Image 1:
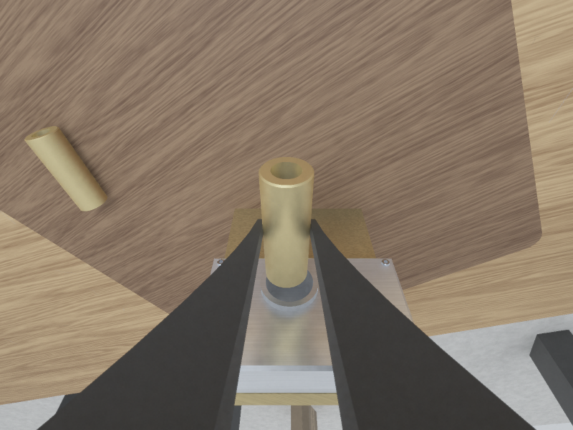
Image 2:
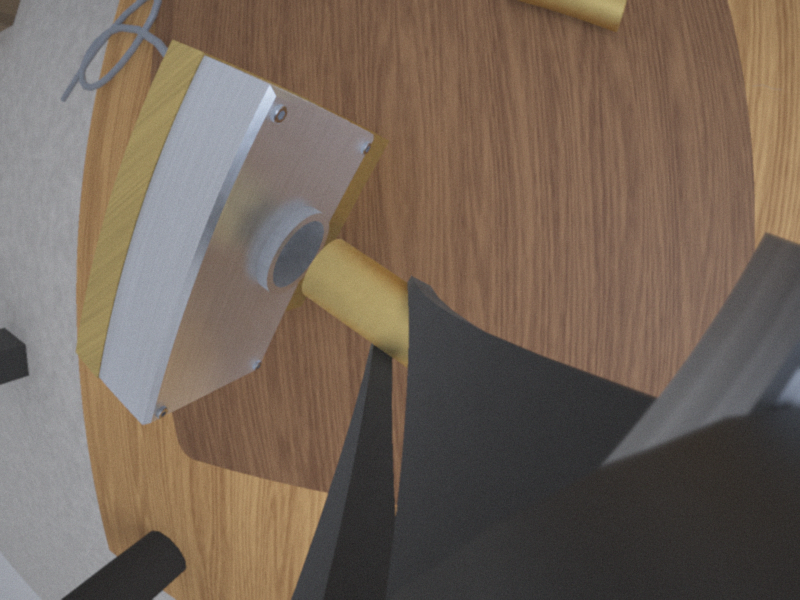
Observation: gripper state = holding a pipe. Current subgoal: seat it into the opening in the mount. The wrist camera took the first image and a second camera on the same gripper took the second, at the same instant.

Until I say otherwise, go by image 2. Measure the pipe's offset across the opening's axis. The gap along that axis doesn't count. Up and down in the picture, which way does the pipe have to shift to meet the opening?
Down

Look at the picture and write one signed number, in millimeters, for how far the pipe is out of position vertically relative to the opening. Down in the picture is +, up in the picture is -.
-1.1 mm

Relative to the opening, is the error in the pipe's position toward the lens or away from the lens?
Toward the lens

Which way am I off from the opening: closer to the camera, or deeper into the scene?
Closer to the camera.
